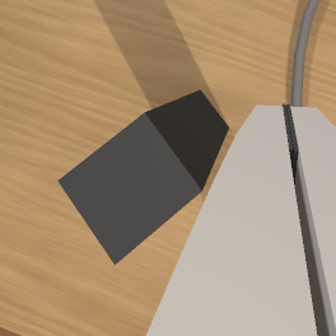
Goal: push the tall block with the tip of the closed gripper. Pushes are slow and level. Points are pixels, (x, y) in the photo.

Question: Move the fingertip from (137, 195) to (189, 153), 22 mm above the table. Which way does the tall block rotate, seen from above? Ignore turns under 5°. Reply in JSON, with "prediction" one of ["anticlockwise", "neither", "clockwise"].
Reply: {"prediction": "anticlockwise"}
